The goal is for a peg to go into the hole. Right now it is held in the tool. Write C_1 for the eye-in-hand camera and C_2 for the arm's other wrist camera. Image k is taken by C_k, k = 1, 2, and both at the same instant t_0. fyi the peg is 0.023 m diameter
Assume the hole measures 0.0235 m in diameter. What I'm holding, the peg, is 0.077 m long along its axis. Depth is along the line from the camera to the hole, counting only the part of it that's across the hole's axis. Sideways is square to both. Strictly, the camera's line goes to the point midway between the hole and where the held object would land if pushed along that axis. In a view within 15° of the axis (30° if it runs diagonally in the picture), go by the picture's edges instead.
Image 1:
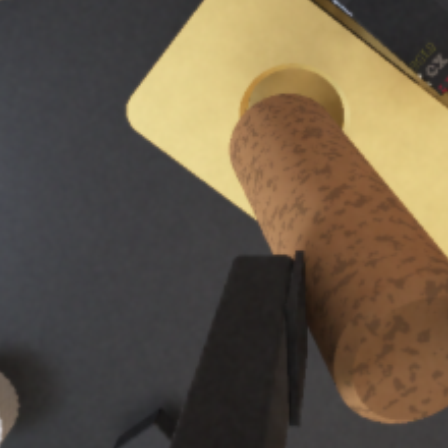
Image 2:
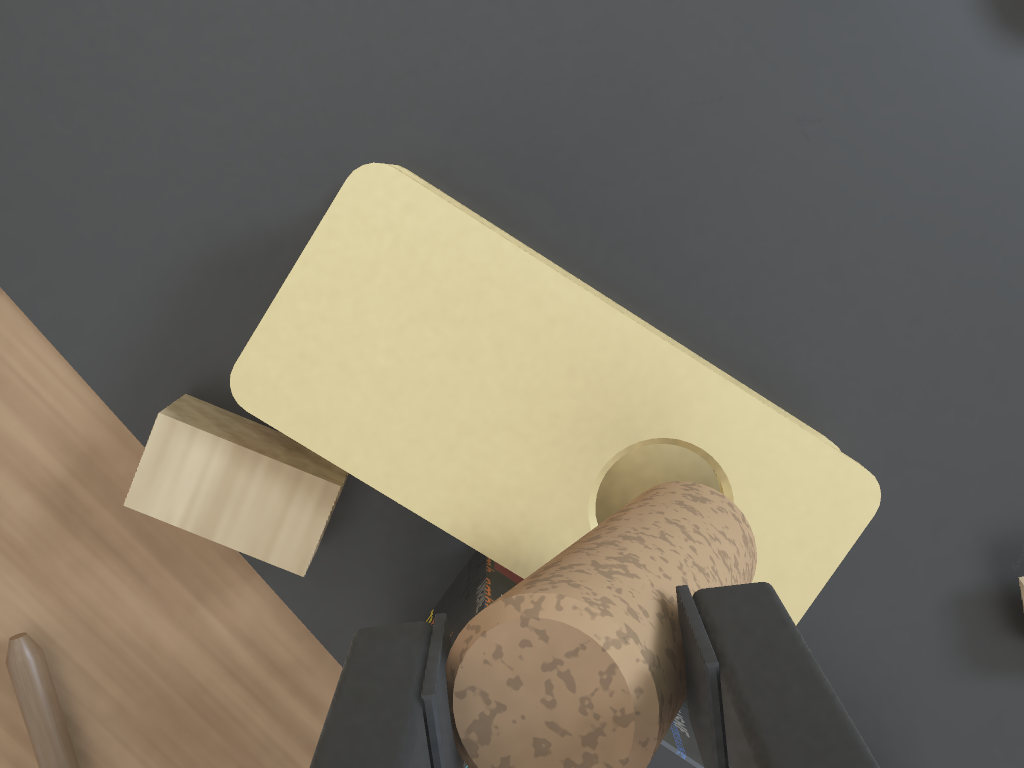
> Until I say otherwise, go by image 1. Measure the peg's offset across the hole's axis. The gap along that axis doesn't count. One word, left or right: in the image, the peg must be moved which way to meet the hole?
right
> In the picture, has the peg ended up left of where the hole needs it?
Yes
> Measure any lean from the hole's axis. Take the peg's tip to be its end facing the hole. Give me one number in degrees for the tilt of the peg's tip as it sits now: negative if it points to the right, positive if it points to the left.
+19.1°
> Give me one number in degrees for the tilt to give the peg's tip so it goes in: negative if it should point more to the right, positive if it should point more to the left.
-19.1°
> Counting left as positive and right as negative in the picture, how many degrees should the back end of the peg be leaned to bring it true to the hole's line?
19.1°
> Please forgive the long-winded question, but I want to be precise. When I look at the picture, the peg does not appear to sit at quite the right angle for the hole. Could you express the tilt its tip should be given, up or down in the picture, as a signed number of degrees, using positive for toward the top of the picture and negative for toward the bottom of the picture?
-7.1°
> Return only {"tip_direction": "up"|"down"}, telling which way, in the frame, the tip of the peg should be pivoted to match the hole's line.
{"tip_direction": "down"}
